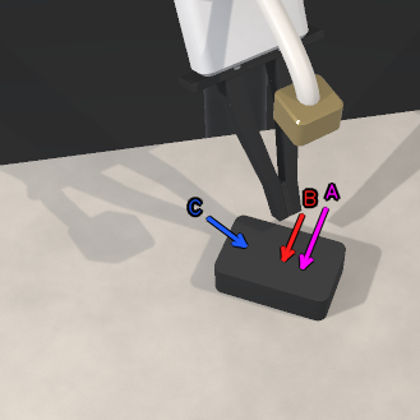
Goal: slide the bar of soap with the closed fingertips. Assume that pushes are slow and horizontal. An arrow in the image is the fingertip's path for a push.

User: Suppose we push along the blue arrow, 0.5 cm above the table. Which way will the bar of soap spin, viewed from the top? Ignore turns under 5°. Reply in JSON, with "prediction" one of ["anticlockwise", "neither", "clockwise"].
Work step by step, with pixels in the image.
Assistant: The push goes from (208, 218) to (244, 245).
In the image, it goes mostly right.
The center of mass is at (280, 267). Projected to the push's height, it's at (279, 272).
The push's line passes through the center of mass.
Pushing right, through the center of mass, slides it with almost no turn.
Answer: {"prediction": "neither"}
